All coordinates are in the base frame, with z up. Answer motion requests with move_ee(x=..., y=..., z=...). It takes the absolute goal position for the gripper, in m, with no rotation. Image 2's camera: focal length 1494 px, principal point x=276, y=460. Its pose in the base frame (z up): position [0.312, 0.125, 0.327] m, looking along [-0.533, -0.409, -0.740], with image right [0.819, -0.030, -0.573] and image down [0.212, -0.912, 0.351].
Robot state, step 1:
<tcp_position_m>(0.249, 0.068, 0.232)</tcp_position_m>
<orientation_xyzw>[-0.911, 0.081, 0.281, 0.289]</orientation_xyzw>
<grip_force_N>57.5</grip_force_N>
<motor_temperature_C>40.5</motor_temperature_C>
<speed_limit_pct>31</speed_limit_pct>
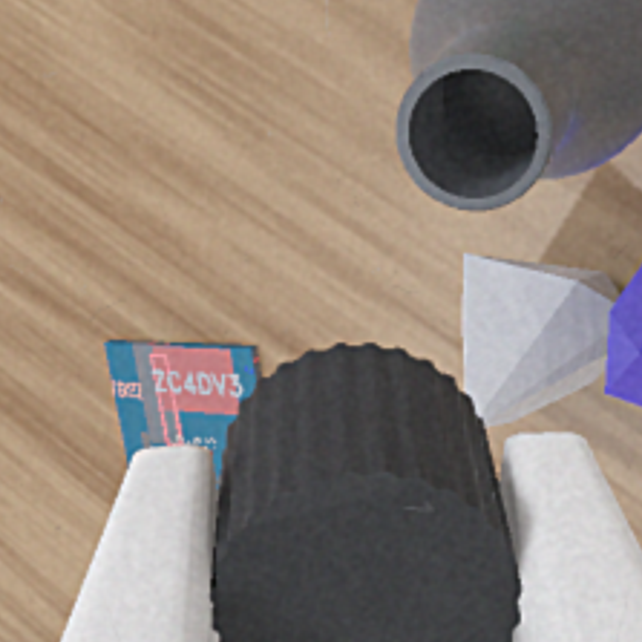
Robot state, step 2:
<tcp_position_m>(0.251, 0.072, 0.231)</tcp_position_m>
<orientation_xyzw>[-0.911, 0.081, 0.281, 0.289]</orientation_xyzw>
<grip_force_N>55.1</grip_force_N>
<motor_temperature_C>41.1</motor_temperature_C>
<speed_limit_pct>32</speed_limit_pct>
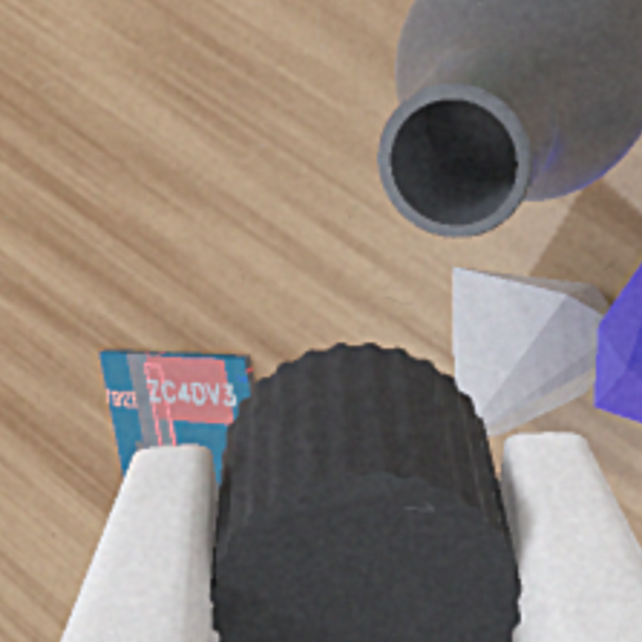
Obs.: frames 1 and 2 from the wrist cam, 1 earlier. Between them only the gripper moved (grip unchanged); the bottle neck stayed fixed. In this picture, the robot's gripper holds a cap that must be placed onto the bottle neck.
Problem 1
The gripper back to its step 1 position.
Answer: move_ee(x=0.249, y=0.068, z=0.232)
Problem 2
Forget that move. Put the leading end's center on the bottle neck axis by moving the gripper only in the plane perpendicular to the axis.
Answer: move_ee(x=0.249, y=0.085, z=0.232)
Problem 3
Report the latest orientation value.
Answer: [-0.911, 0.081, 0.281, 0.289]
